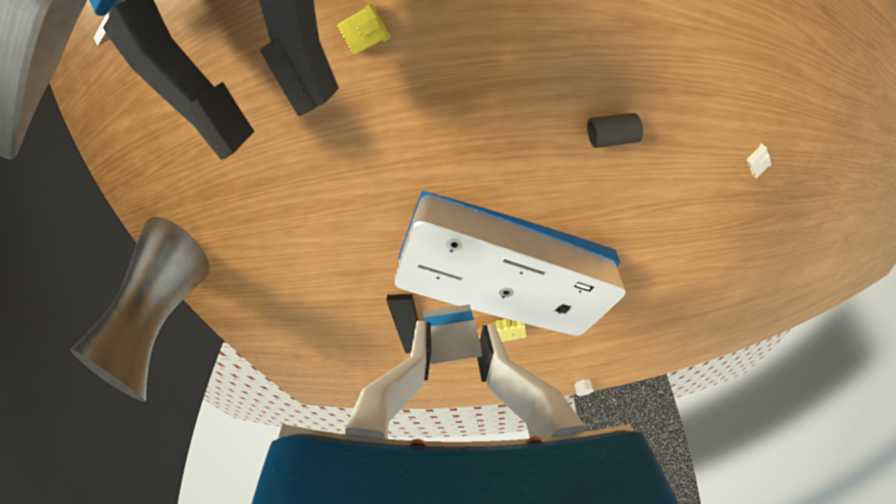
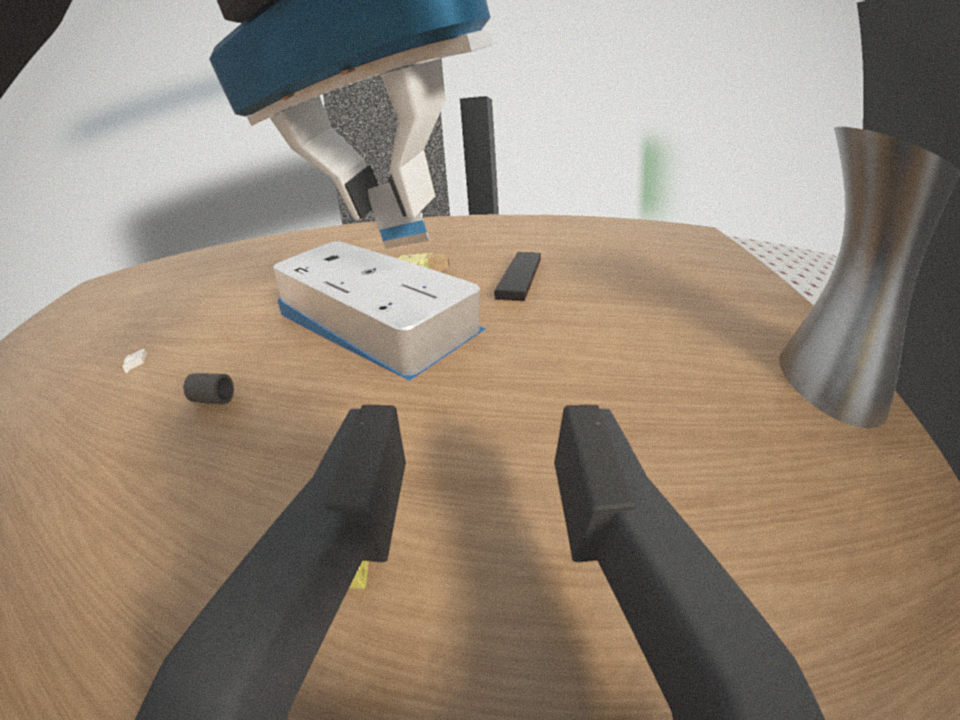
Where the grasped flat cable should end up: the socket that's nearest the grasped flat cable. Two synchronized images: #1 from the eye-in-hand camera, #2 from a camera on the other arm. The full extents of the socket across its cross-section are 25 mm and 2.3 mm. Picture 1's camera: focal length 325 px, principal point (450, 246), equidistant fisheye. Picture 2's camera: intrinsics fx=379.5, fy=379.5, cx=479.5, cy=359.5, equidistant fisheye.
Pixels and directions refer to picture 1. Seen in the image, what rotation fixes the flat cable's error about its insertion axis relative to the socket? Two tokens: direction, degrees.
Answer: clockwise 21
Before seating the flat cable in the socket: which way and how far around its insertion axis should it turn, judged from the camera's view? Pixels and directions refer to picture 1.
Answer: clockwise 21°
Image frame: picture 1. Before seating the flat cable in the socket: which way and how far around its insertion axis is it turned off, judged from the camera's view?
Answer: counterclockwise 21°
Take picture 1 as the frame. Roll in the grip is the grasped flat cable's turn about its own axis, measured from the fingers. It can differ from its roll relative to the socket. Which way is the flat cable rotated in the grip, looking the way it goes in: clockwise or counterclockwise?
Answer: counterclockwise
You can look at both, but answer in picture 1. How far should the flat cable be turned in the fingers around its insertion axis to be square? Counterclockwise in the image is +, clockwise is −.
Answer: -9°
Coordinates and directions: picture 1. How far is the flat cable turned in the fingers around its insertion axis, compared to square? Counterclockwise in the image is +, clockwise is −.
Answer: 9°
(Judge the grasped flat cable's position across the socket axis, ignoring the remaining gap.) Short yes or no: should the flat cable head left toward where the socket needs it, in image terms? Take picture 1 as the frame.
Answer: Yes
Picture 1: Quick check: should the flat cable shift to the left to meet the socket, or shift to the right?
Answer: It should shift to the left.
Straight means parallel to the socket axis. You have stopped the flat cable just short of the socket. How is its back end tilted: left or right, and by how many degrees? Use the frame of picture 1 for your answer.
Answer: Right, 14°
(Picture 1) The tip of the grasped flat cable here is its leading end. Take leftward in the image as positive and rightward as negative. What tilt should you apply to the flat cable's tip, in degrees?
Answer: -14°
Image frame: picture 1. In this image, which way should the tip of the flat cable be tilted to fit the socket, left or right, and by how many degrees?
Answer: Right, 14 degrees
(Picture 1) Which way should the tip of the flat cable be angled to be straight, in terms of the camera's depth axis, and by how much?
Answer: Toward the camera, 3°
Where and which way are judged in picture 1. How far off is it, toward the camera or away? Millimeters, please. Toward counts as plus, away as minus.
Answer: -1.3 mm
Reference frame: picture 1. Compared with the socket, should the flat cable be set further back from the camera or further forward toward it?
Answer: Further forward
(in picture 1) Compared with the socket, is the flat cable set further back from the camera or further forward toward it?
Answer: Further back
